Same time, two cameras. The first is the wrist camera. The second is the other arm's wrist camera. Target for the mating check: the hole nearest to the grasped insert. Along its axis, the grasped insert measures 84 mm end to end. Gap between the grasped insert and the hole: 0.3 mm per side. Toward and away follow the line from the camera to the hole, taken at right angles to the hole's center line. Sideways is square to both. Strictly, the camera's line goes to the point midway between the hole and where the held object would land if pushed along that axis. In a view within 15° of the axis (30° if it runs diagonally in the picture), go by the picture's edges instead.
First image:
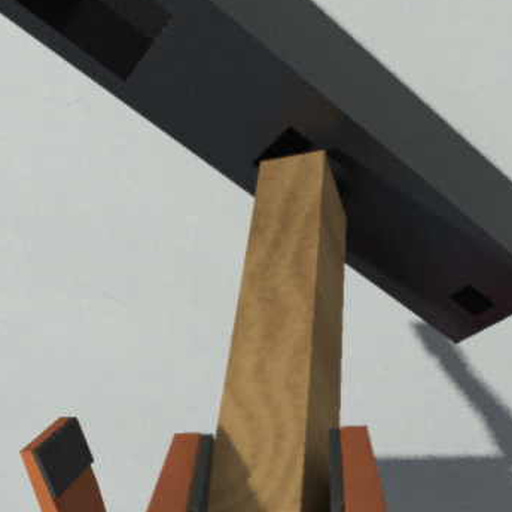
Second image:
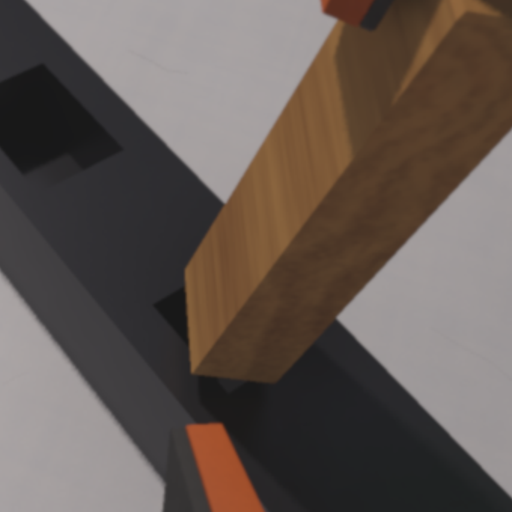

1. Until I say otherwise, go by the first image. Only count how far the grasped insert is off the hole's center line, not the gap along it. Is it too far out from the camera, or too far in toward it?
Too far out from the camera, 1.7 mm.
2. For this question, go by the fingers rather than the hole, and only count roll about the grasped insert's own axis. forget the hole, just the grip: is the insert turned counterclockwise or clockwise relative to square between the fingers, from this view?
counterclockwise
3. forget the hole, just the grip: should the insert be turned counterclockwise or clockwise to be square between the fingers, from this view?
clockwise
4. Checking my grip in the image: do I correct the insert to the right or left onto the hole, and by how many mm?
Left, 1.0 mm
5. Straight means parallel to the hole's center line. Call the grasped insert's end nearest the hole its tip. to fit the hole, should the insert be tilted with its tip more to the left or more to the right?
right
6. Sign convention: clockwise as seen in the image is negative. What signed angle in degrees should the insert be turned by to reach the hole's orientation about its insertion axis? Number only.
35.8
